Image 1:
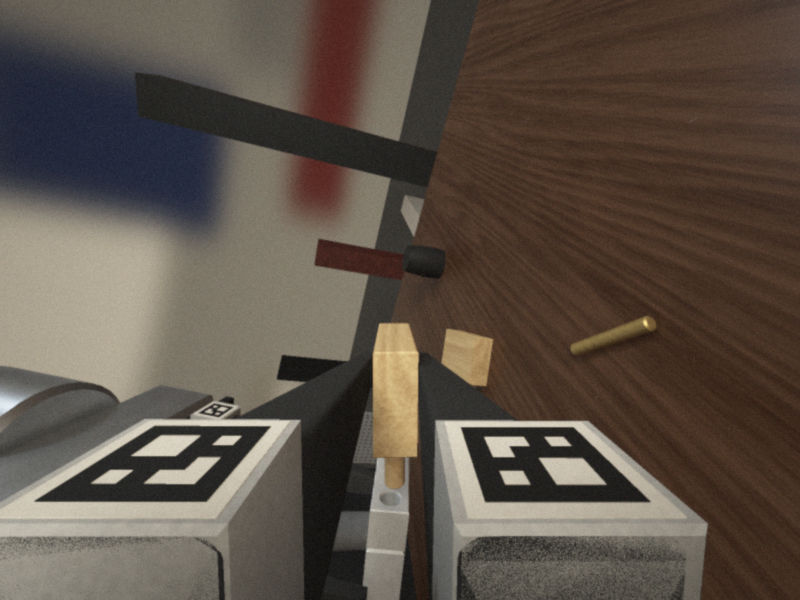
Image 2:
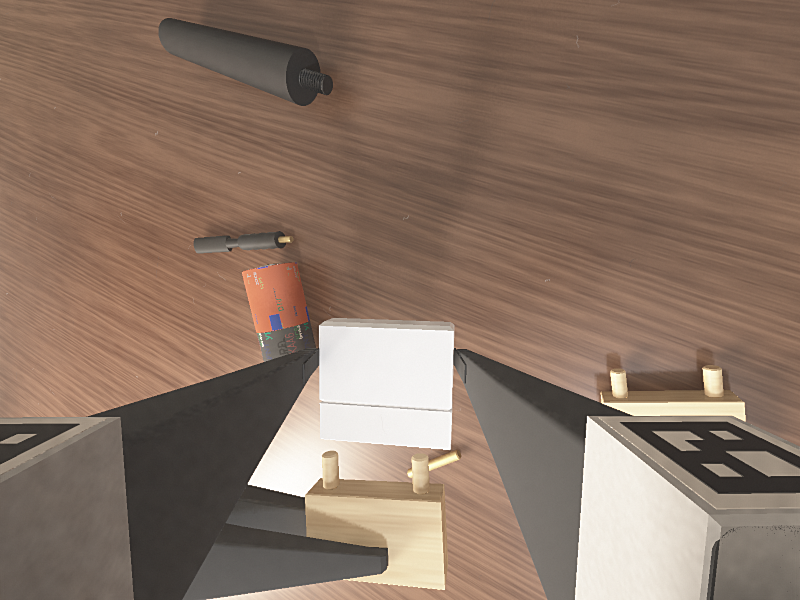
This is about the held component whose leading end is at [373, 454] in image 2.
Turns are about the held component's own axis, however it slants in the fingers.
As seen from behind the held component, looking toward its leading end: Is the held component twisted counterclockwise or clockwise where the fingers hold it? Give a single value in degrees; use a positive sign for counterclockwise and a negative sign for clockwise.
+3
